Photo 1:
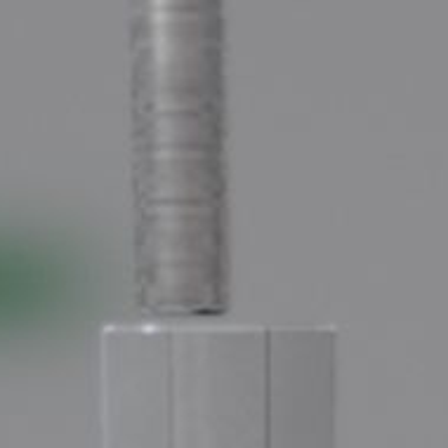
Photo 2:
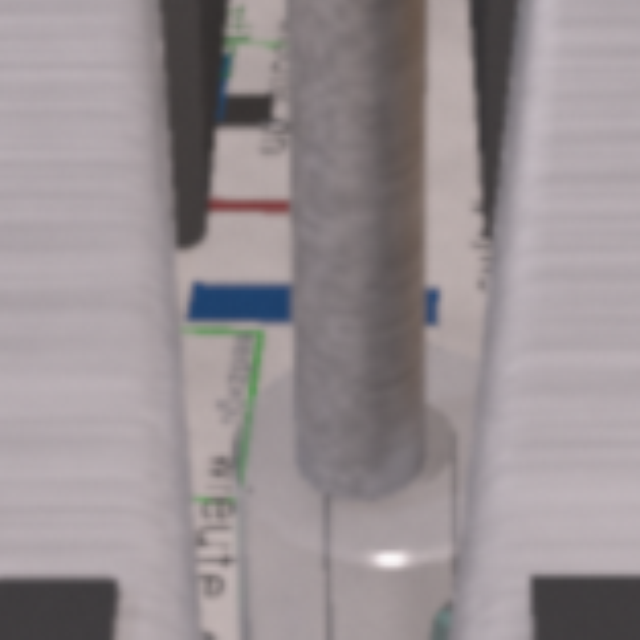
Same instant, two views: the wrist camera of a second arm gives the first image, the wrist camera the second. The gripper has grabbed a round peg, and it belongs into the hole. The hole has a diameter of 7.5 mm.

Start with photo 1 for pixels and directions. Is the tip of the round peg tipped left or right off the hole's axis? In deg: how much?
0 deg
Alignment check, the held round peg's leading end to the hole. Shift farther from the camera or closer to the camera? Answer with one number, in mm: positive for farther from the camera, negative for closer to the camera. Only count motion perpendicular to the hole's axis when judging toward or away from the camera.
0
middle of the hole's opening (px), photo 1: [218, 325]
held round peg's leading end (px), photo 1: [181, 315]
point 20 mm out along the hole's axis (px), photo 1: [217, 40]
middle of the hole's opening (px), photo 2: [390, 441]
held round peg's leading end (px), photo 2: [360, 459]
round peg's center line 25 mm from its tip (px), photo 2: [357, 69]
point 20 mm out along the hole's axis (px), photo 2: [389, 138]
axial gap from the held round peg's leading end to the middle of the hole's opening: 1 mm
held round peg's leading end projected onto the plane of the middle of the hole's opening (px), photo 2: [360, 470]
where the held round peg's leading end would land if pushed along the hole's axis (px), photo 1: [181, 325]
